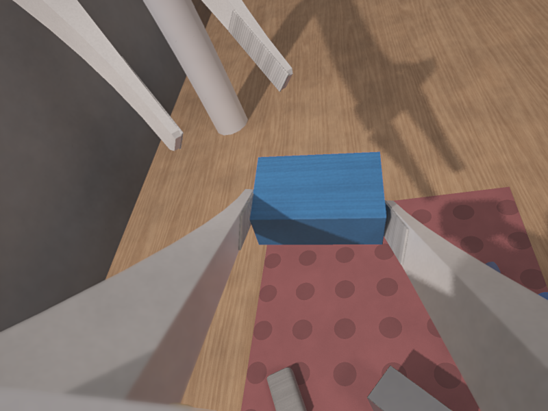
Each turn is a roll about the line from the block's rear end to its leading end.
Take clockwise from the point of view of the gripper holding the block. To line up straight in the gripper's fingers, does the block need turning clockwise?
yes

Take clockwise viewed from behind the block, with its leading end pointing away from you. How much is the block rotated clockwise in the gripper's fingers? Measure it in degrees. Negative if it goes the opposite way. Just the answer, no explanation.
-9
